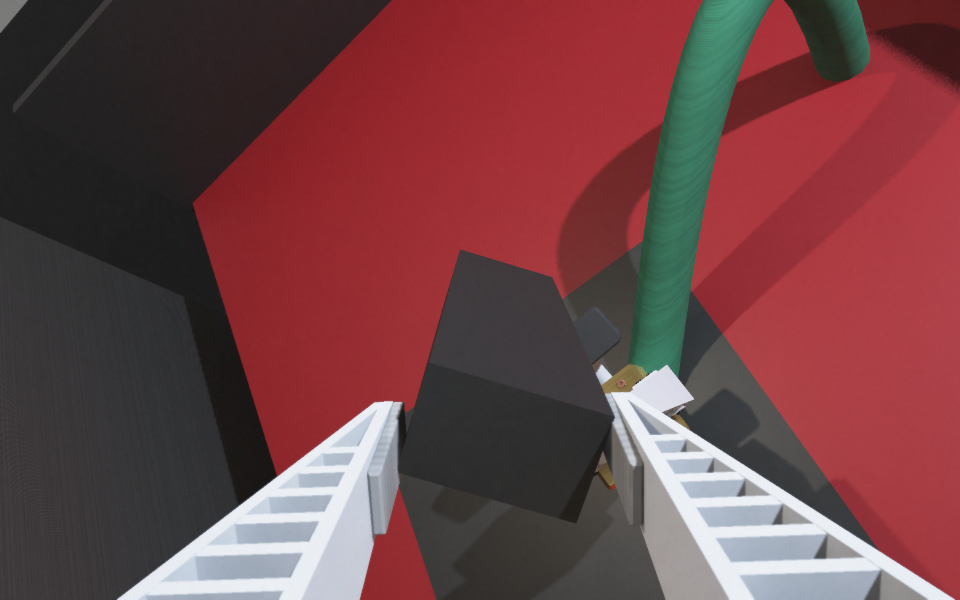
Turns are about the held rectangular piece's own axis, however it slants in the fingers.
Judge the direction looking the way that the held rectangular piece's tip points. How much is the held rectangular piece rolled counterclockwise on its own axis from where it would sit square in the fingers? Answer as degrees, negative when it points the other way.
-20
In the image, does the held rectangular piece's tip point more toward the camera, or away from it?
Away
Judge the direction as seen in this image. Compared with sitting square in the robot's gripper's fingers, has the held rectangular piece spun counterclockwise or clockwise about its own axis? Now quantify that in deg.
20 degrees clockwise
